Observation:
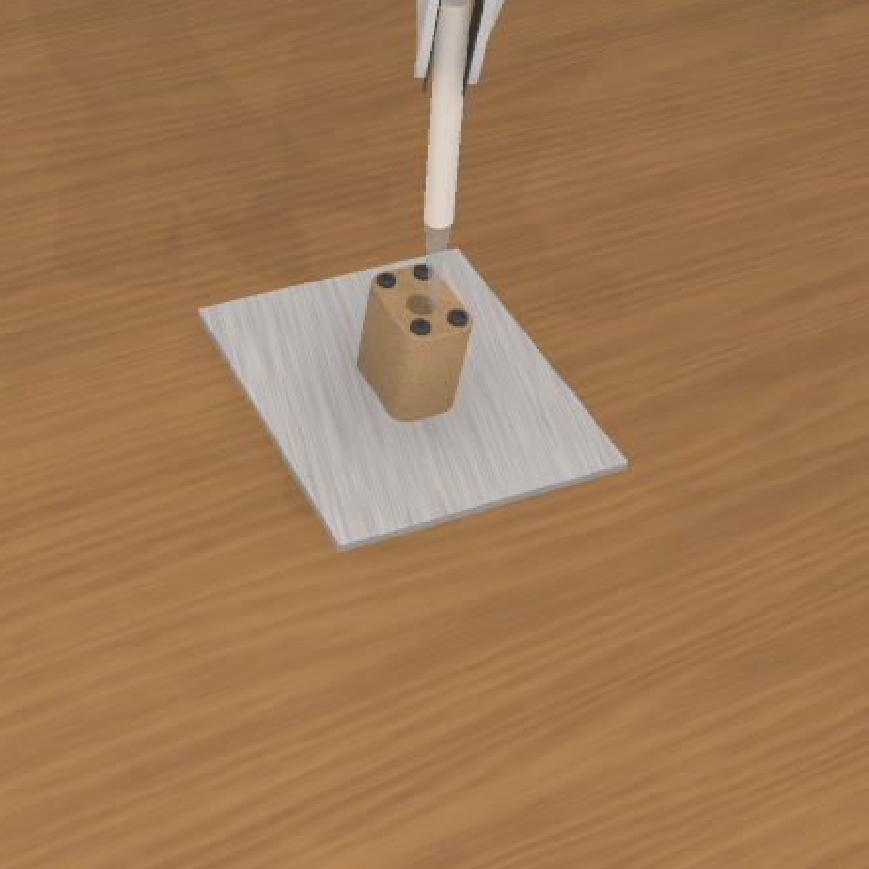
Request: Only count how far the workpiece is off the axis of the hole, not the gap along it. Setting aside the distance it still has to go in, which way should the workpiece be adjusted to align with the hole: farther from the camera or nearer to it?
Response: Farther

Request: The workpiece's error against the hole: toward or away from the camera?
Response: Toward

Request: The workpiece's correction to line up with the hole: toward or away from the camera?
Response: Away

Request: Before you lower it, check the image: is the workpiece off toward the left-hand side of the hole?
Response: No

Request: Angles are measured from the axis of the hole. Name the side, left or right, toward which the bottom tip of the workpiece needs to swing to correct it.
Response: left
